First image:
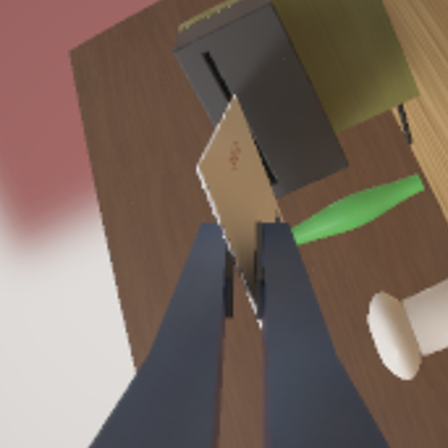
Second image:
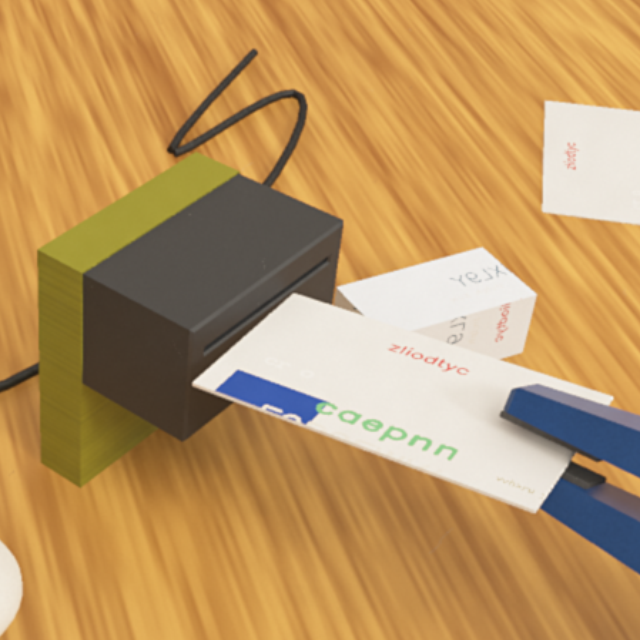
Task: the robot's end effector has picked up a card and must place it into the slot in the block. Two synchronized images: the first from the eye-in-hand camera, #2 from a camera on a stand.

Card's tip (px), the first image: (261, 165)
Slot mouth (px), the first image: (242, 120)
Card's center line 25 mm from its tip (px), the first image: (257, 188)
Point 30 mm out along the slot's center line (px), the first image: (244, 151)
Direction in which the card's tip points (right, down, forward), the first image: [0.16, -0.39, 0.91]
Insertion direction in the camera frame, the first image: [0.04, -0.49, 0.87]
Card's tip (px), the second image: (245, 337)
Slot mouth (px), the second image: (269, 303)
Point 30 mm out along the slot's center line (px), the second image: (365, 350)
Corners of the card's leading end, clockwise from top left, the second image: (194, 379), (290, 295), (290, 298), (194, 383)
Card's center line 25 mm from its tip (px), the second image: (333, 367)
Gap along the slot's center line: 4.5 mm
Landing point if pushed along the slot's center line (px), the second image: (231, 329)
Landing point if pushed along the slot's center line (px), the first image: (261, 160)
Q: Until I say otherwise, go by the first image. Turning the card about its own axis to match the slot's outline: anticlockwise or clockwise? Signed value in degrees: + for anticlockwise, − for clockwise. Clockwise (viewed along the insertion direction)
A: 6
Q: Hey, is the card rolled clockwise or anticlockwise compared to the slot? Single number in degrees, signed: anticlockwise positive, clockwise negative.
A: -6
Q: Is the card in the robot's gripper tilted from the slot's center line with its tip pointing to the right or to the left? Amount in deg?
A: Right, 6°
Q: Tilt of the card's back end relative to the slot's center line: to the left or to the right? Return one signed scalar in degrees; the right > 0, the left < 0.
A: -6
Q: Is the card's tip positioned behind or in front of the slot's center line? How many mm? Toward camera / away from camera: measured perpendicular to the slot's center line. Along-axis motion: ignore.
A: Behind, 16.1 mm
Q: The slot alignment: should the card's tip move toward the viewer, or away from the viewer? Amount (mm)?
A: Toward, 16.1 mm
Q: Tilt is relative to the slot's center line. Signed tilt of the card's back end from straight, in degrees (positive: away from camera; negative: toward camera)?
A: -7°
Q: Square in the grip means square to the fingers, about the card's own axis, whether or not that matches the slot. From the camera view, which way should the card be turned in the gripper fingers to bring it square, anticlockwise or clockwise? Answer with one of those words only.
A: clockwise
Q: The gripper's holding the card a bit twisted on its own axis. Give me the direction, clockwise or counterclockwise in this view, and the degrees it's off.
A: Counterclockwise, 21°
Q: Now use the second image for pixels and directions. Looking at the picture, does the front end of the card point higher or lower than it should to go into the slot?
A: lower
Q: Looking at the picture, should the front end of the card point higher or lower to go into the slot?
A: higher
